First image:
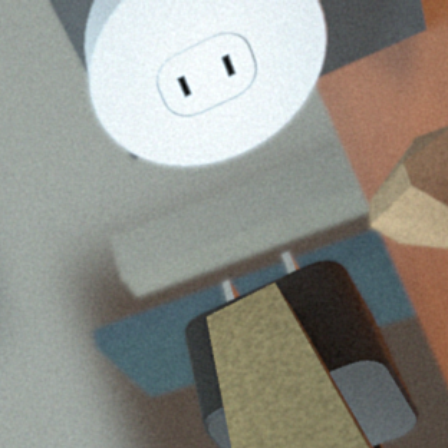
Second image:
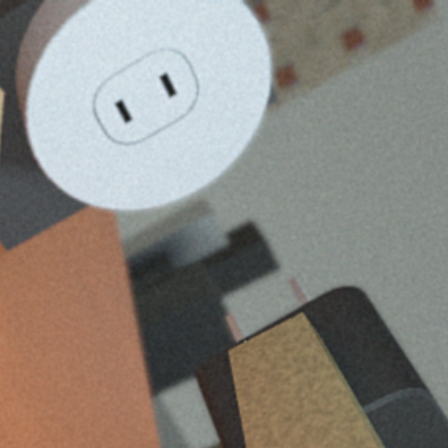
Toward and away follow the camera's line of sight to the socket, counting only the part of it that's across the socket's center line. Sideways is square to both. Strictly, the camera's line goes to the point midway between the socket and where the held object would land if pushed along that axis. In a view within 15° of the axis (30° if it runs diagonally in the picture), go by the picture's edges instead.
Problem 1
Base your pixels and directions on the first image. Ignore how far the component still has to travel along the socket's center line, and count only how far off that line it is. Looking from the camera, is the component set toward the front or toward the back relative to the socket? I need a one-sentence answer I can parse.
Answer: It is set toward the front.
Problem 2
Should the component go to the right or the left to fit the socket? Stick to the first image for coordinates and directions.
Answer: It should go to the right.
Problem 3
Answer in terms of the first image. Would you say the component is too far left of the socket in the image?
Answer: Yes
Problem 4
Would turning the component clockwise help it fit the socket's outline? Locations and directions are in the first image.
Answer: Yes.
